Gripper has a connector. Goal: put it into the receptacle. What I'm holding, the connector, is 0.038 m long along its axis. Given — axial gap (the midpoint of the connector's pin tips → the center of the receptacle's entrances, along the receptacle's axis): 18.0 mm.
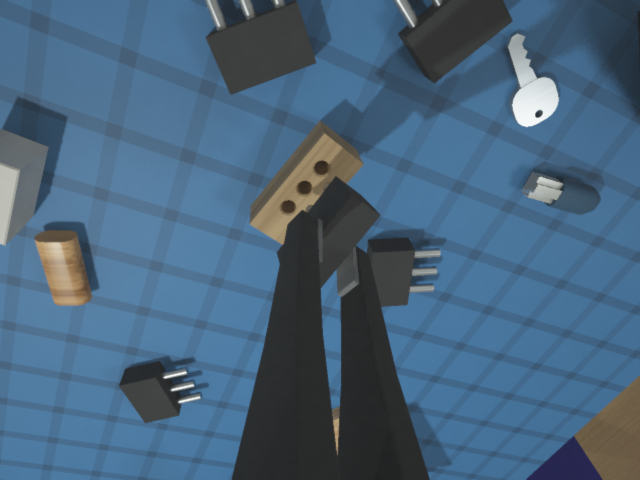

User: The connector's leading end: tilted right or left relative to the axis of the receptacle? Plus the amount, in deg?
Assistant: 7° left
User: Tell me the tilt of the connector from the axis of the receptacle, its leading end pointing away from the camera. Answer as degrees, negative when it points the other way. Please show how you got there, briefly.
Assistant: If it were straight, the connector would be seen about 28° from end-on
It's seen about 22° from end-on
Its back end leans 28 - 22 = 6° closer to the camera, so its leading end points farther from the camera
So: +6
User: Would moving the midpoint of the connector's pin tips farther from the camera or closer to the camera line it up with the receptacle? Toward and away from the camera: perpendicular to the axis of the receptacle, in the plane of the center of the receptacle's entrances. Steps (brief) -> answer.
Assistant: Leading end at (310,210), receptacle at (304,188)
Gap along the axis ≈ 18.0 mm
Pushed straight in, it lands at (307,191)
Its miss has a component of 3.4 px farther from the camera
Scale that way ≈ 2.02 px/mm
Offset = 3.4 / 2.02 = 1.7 mm
So: Closer
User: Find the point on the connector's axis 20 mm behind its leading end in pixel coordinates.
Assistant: (320,227)
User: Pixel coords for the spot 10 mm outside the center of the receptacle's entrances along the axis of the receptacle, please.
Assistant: (306,198)
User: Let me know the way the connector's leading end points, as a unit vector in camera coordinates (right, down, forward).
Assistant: [-0.21, -0.39, 0.90]
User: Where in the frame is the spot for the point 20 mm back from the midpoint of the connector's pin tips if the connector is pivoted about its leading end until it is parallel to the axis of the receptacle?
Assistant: (315,234)
